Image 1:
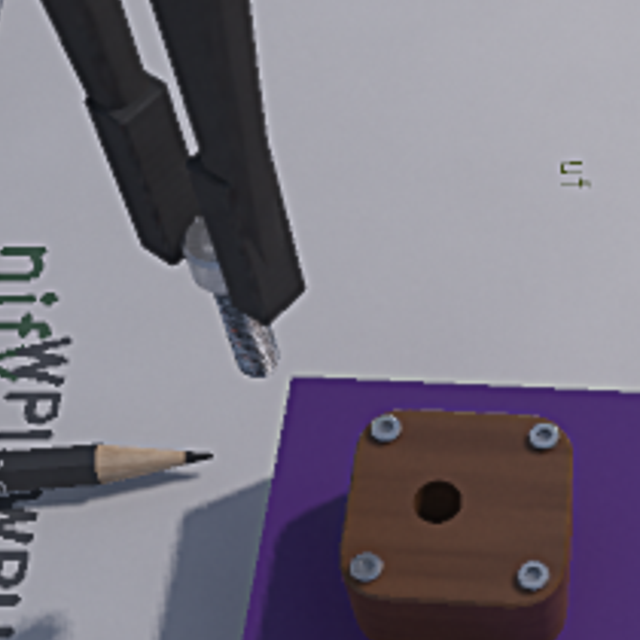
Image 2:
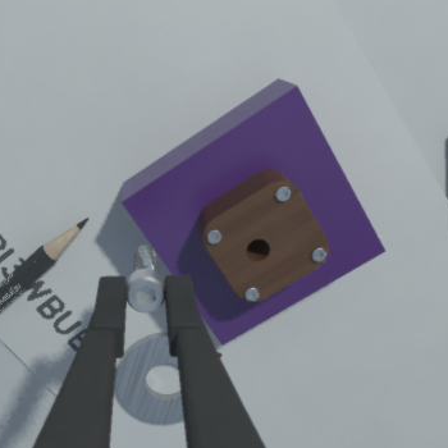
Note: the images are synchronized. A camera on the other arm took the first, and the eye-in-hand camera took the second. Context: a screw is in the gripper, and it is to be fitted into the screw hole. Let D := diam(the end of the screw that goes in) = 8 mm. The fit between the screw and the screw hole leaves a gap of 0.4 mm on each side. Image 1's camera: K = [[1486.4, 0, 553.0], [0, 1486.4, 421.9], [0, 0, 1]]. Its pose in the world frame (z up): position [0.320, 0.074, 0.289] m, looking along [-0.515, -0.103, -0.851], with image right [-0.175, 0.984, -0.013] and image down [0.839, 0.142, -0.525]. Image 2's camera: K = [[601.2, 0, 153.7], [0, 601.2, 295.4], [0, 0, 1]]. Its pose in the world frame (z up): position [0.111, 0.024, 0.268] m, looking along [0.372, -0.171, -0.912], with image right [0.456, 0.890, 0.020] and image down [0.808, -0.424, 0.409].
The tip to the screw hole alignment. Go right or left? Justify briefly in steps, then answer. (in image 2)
Tip at [145, 255], screw hole at [258, 250]
Gap along the axis ≈ 6.2 mm
Pushed straight in, it lands at [144, 249]
Its miss has a component of 109.1 px left
Scale that way ≈ 2.67 px/mm
Offset = 109.1 / 2.67 = 40.9 mm
Answer: right

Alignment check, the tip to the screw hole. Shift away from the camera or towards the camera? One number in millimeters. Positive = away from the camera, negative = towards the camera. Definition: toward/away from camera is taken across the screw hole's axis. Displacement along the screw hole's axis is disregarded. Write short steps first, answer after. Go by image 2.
Image 2: tip at [145, 255], screw hole at [258, 250]
Image 1: tip at [259, 361], screw hole at [437, 501]
Let g be the gap along the axis, d the offset away from image 2's camera, and s the offset to the right in image 2
s ≈ -40.8 mm
In image 2 it looks -17.5 mm out along the axis: 0.38 g + 0.9 d + 0.21 s = -17.5
In image 1 it looks 31.0 mm out along the axis: 0.49 g - 0.74 d - 0.46 s = 31.0
Solving: g = 6.1 mm, d = -12.5 mm
Answer: 12.5
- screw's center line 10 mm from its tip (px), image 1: [249, 330]
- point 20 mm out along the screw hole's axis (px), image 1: [428, 444]
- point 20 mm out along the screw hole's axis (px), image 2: [268, 269]
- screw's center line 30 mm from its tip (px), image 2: [145, 287]
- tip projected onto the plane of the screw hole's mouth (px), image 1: [265, 380]
